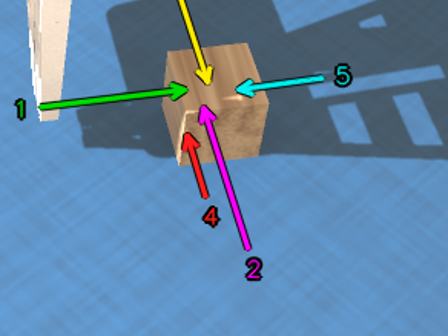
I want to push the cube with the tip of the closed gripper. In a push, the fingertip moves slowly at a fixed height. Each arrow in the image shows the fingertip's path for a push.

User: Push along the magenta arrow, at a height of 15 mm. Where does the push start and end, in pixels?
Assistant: From (248, 248) to (203, 108)

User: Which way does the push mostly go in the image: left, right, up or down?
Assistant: up

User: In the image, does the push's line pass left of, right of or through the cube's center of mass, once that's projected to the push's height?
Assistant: Left of it

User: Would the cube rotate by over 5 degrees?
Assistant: Yes
